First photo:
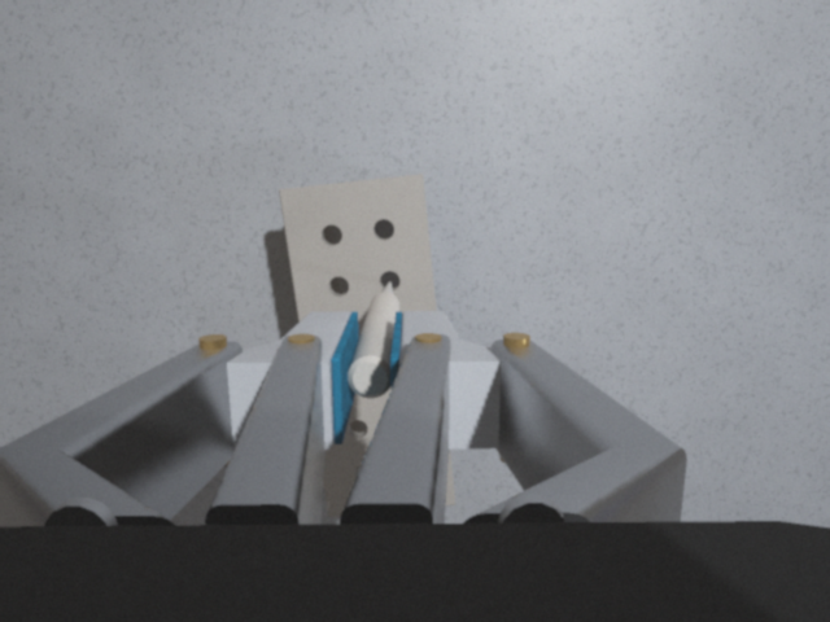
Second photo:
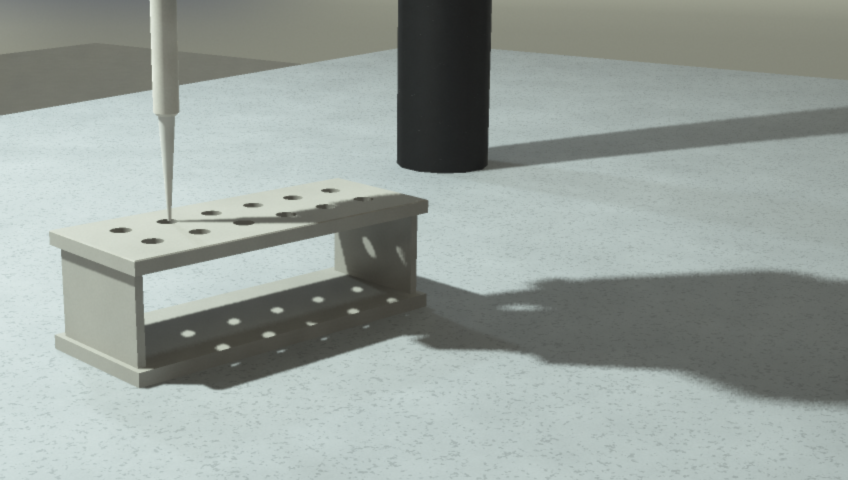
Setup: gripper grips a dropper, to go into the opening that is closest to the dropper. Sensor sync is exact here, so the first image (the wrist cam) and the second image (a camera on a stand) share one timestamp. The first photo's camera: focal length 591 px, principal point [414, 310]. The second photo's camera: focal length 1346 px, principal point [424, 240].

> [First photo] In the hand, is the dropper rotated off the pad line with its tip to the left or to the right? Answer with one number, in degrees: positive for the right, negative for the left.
0

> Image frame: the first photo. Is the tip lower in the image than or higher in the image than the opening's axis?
lower

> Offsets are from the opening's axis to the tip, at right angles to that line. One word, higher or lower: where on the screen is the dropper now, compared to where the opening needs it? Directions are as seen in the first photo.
lower

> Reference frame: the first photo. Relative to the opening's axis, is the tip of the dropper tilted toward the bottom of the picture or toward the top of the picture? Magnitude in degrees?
0°

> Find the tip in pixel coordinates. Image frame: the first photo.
[389, 283]

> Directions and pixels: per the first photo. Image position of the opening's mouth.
[389, 281]

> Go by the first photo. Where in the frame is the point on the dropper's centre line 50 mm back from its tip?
[383, 316]

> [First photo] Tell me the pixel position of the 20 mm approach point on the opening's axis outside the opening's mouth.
[387, 292]

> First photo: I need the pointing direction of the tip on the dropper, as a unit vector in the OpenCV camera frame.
[0.00, -0.23, 0.97]

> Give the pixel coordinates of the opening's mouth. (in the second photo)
[167, 221]

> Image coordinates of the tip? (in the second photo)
[169, 220]

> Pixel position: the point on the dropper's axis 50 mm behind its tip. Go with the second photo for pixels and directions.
[165, 73]

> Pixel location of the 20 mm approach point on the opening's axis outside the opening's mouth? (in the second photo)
[165, 163]

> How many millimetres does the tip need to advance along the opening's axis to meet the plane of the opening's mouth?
0.2 mm

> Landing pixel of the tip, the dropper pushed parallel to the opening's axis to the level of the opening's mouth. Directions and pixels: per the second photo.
[169, 221]

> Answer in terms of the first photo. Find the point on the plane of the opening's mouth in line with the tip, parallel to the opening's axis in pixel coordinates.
[389, 283]

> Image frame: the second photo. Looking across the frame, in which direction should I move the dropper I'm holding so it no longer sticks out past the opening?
To the left.

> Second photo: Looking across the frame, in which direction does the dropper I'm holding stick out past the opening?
To the right.
